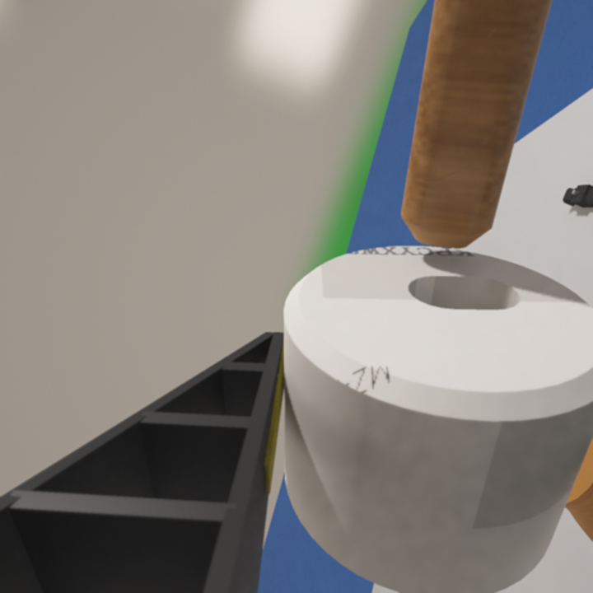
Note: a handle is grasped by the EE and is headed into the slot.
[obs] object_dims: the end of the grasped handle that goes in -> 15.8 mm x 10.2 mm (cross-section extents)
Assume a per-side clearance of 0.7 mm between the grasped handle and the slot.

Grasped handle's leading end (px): (441, 240)
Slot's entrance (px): (462, 291)
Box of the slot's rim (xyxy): [408, 275, 519, 310]
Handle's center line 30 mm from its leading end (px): (480, 55)
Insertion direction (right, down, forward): [-0.01, 0.88, 0.47]
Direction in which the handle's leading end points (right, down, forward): [-0.04, 0.86, 0.51]
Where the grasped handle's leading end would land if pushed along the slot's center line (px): (439, 256)
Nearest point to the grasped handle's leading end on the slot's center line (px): (466, 273)

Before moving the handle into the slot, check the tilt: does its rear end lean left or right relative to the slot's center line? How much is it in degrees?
Right, 2 degrees

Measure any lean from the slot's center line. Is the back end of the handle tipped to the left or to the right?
right

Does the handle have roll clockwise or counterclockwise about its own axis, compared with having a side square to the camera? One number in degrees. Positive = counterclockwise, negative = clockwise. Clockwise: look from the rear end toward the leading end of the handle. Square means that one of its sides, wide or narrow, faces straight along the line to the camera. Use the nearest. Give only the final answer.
5

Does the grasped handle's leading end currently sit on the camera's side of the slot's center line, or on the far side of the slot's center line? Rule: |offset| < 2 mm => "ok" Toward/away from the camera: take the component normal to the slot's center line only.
Far side

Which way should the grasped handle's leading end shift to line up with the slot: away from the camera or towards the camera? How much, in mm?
Towards, 13.3 mm

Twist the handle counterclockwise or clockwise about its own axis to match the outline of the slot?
Counterclockwise

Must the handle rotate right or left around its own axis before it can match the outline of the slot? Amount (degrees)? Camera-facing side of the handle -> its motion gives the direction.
Right, 13 degrees
